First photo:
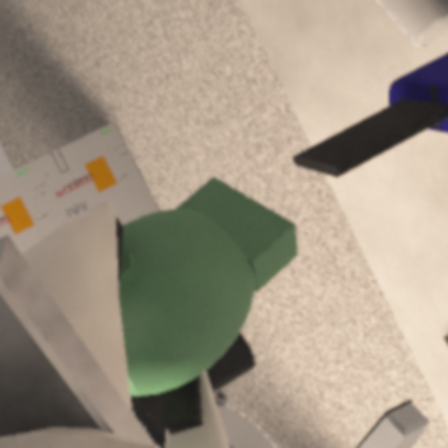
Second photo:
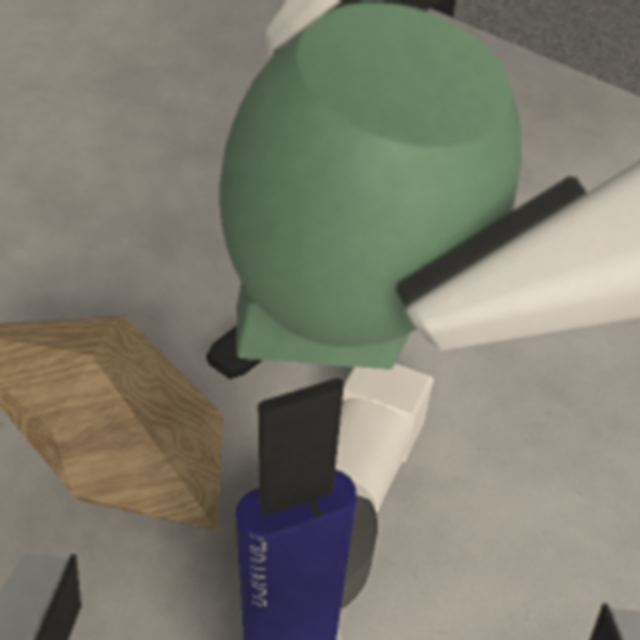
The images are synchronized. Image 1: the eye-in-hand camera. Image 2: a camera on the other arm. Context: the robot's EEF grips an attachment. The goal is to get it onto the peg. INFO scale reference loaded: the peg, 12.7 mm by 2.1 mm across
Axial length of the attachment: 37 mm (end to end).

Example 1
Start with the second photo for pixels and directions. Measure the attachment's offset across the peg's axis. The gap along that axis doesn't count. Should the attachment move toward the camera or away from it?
away

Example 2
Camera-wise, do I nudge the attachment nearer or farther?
farther

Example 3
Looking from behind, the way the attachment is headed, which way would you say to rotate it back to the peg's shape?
Counterclockwise.

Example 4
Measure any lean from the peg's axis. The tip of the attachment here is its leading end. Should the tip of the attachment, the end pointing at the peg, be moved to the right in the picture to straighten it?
Yes

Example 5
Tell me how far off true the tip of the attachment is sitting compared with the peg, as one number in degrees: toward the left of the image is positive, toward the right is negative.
10.0°

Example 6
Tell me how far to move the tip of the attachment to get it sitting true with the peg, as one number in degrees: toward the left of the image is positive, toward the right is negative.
-10.0°

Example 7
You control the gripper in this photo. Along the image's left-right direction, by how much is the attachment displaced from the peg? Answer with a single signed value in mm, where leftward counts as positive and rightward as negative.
-1.3 mm

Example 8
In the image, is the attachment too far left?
No

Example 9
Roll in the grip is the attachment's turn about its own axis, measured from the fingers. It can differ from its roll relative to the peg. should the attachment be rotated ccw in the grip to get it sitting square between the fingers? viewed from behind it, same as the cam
yes

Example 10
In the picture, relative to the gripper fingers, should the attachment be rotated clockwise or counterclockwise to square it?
It should be rotated counterclockwise.

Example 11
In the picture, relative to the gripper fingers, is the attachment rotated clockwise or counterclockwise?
It's rotated clockwise.

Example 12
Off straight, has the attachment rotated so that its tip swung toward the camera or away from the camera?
Away from the camera

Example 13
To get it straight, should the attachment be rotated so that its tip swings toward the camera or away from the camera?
Toward the camera

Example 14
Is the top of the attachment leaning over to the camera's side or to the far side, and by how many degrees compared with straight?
To the camera's side, 7.0 degrees.
